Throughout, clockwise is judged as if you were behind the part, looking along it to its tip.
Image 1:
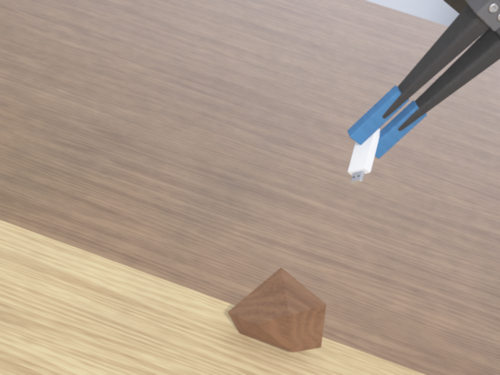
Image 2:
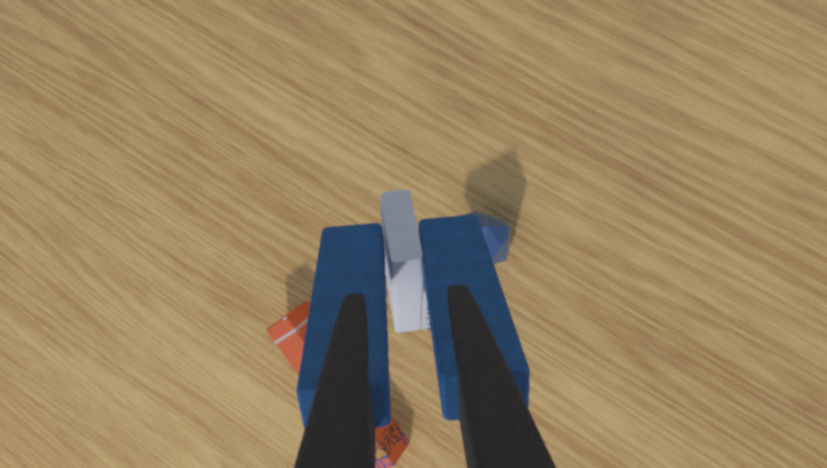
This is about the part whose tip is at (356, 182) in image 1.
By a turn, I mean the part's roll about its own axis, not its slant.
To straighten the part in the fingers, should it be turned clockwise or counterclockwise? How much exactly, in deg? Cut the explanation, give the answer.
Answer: clockwise, 4°
